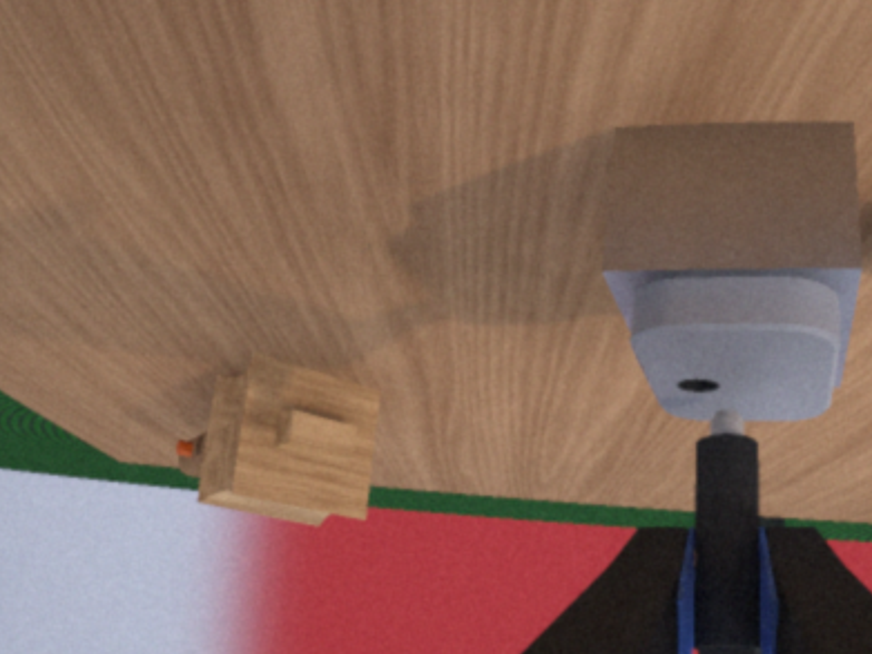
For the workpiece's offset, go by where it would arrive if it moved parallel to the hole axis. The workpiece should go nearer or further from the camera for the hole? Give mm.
Nearer, 4 mm.
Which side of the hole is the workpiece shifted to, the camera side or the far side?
The far side, 4 mm.
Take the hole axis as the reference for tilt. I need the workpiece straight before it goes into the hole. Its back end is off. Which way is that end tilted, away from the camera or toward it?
Toward the camera.
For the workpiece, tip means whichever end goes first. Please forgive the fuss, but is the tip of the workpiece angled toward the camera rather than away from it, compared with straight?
No
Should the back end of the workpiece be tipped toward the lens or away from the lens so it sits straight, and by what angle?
Away from the lens, 6°
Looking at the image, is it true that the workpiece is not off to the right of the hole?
No
